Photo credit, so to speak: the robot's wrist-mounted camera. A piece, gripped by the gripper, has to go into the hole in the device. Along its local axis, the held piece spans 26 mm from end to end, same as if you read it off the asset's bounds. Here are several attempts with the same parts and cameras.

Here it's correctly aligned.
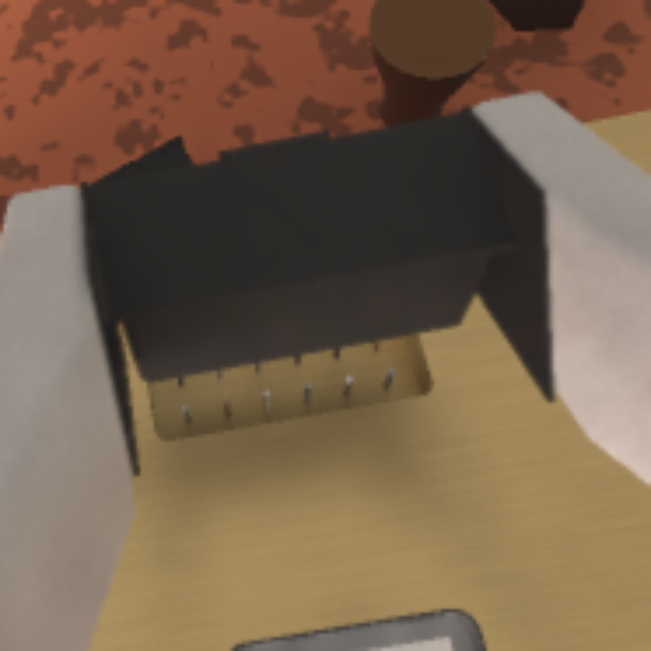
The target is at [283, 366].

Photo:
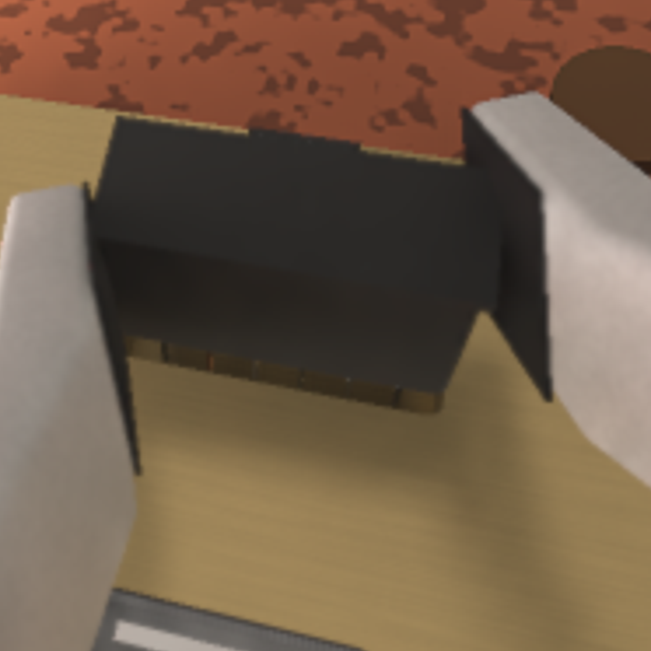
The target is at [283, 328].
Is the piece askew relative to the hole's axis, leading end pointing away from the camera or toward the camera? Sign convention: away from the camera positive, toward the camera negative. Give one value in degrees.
0
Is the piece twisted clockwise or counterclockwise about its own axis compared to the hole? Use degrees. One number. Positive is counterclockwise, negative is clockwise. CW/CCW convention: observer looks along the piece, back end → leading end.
0

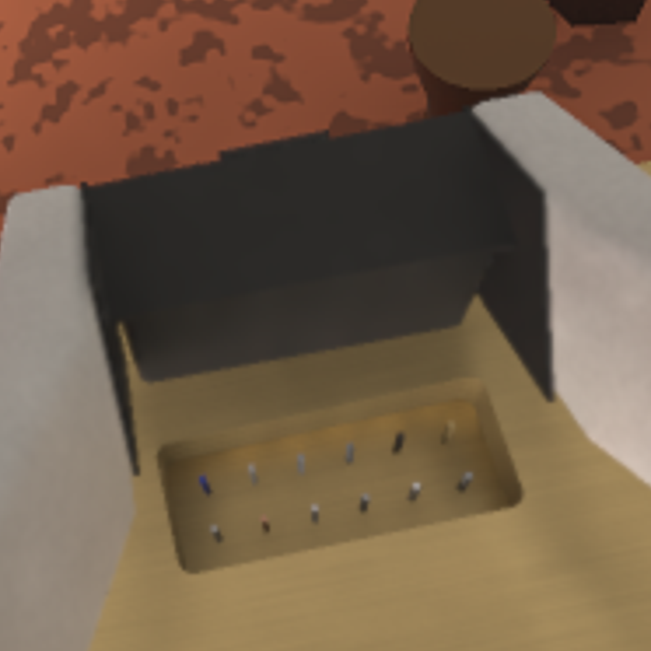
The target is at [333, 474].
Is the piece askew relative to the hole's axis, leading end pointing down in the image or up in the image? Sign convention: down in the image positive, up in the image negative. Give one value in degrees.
0
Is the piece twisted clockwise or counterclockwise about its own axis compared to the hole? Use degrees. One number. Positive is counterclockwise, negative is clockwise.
-2
